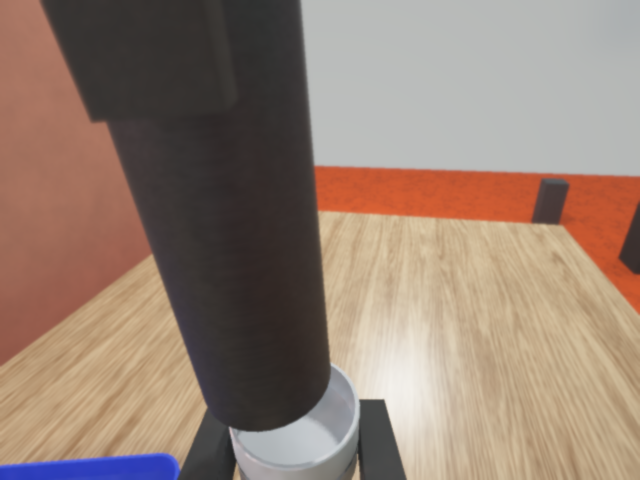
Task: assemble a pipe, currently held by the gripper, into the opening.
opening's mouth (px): [294, 402]
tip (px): [267, 371]
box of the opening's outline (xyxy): [232, 356, 355, 464]
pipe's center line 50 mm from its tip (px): [232, 200]
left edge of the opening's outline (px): [232, 413]
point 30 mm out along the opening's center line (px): [287, 321]
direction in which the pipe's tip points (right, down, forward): [0.07, 0.86, 0.50]
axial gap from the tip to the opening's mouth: 13 mm
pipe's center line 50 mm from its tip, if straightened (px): [245, 197]
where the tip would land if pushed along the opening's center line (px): [271, 402]
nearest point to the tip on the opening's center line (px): [291, 371]
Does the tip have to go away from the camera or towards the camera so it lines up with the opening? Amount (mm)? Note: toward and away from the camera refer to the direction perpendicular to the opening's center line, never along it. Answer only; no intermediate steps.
towards, 1 mm
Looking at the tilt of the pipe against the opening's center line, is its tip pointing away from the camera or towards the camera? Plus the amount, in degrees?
away, 1 degree
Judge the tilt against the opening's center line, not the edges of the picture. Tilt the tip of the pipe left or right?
Left
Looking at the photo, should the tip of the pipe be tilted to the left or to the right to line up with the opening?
To the left.
